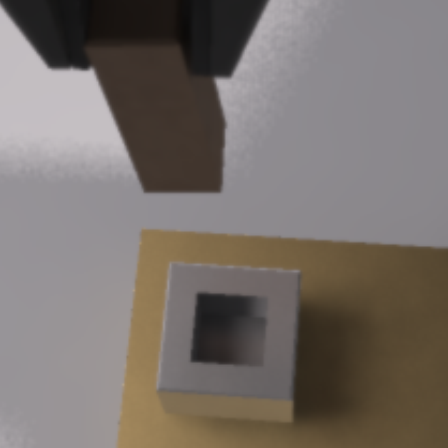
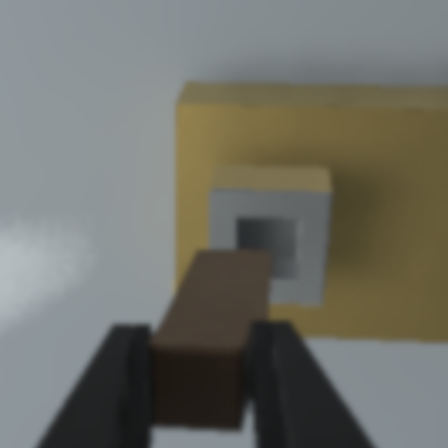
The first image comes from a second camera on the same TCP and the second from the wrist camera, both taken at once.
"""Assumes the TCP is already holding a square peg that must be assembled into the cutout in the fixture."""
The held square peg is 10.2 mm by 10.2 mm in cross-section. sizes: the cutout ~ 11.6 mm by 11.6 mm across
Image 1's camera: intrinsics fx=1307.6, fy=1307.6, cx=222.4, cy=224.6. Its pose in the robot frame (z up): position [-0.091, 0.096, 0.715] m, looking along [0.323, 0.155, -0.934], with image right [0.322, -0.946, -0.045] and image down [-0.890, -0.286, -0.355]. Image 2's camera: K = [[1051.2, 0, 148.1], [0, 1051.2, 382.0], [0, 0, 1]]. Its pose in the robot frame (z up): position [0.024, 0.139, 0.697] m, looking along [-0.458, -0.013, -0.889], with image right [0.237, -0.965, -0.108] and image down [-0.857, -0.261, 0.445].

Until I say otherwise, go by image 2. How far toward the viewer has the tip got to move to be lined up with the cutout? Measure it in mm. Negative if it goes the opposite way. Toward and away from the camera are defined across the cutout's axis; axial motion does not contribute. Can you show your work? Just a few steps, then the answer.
Image 2: tip at (234, 283), cutout at (267, 248)
Image 1: tip at (186, 159), cutout at (229, 329)
Let g be the gap along the axis, d the offset away from image 2's camera, and s the offset to the right in image 2
s ≈ -4.9 mm
In image 2 it looks 5.0 mm out along the axis: 0.33 g + 0.94 d + 0.04 s = 5.0
In image 1 it looks 22.9 mm out along the axis: 0.28 g - 0.93 d - 0.22 s = 22.9
Solving: g = 44.5 mm, d = -10.1 mm
Answer: -10.1

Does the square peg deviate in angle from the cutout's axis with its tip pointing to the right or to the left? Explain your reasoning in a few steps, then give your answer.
Tip at (234, 283)
30 mm back along its center line: (204, 365)
If it were straight, that would be at (225, 377)
The difference has a component of 20.9 px to the left
At about 8.68 px/mm, that's 20.9 / 8.68 = 2.4 mm
Its back end leans asin(2.4 / 30) = 5° that way, so its tip points to the right
Answer: right

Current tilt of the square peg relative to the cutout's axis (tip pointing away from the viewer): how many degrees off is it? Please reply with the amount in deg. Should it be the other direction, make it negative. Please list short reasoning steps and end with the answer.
Tip at (234, 283)
30 mm back along its center line: (204, 365)
If it were straight, that would be at (225, 377)
The difference has a component of 10.1 px toward the viewer
At about 7.79 px/mm, that's 10.1 / 7.79 = 1.3 mm
Its back end leans asin(1.3 / 30) = 2° that way, so its tip points away from the viewer
Answer: 2

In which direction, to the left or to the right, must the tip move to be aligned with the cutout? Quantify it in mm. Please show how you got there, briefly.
Tip at (234, 283), cutout at (267, 248)
Gap along the axis ≈ 44.2 mm
Pushed straight in, it lands at (243, 194)
Its miss has a component of 27.4 px to the left
Scale that way ≈ 5.58 px/mm
Offset = 27.4 / 5.58 = 4.9 mm
Answer: 4.9 mm right
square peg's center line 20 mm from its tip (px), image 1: (161, 83)
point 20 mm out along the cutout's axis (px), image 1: (224, 290)
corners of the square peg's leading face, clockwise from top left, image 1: (154, 128), (222, 127), (218, 190), (149, 190)
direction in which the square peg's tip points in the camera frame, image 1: [0.12, 0.40, 0.91]
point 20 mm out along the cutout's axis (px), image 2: (266, 288)
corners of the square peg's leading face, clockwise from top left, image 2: (201, 251), (267, 253), (266, 315), (202, 313)
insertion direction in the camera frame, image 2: [0.11, -0.45, 0.89]
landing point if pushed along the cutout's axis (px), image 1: (205, 268)
